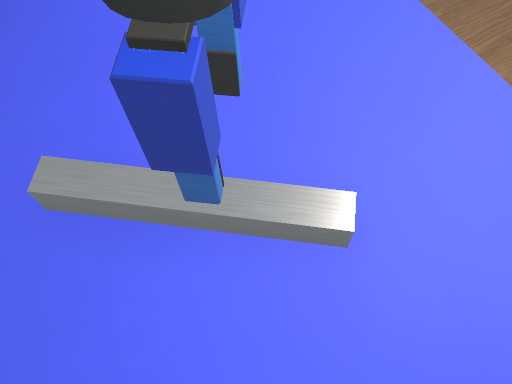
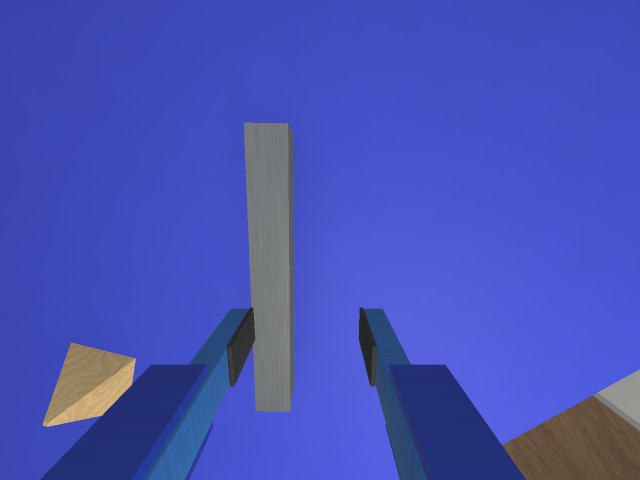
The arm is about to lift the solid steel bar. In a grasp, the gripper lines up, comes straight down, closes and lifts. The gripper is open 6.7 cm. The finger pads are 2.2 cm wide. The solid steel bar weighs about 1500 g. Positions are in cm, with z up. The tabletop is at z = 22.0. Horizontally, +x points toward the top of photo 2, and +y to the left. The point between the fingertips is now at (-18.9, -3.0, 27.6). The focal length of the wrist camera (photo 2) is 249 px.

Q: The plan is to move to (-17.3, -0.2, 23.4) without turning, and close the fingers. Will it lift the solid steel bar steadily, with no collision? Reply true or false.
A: true

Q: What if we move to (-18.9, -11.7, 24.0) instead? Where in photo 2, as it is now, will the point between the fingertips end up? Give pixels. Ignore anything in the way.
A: (420, 299)

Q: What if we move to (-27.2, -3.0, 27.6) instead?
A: (307, 431)

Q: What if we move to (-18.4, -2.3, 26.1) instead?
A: (297, 305)

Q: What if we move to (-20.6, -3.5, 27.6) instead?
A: (314, 348)

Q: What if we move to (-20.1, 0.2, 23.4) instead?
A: (270, 309)

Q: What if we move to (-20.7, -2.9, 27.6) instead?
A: (305, 349)
